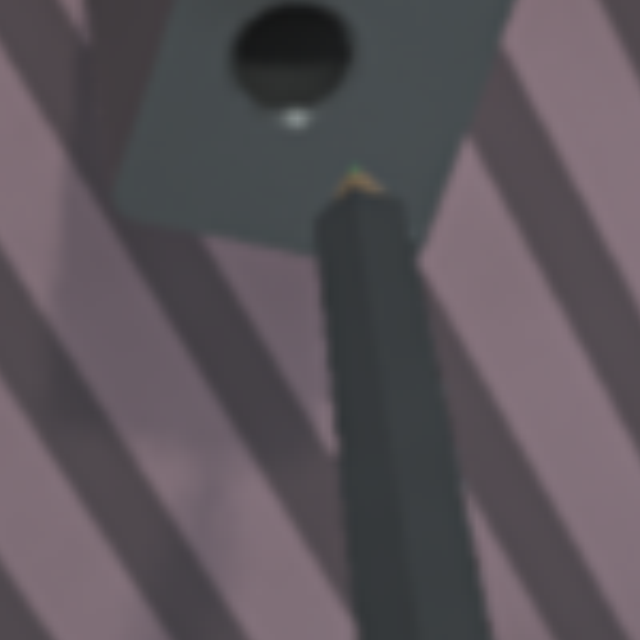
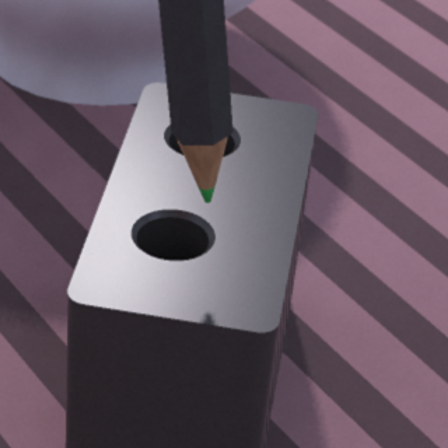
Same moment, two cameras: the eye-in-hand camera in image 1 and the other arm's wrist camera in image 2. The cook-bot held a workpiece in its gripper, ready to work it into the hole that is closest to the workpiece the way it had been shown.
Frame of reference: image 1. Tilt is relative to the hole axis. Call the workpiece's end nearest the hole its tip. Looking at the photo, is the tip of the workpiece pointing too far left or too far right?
It's pointing too far right.

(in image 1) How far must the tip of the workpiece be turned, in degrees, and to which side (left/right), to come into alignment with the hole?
5 degrees, left

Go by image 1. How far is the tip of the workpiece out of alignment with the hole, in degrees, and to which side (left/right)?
5 degrees, right

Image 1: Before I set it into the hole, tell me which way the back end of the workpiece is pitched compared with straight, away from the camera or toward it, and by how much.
Toward the camera by 9°

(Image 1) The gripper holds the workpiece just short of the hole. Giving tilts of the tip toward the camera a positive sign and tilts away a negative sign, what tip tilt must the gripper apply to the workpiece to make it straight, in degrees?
+9°

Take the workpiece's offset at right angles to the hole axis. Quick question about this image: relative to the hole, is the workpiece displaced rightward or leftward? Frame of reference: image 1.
It's displaced rightward.

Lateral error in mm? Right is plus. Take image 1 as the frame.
2.0 mm

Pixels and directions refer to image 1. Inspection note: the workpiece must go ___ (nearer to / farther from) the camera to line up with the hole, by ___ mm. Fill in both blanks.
Nearer to, 7.2 mm
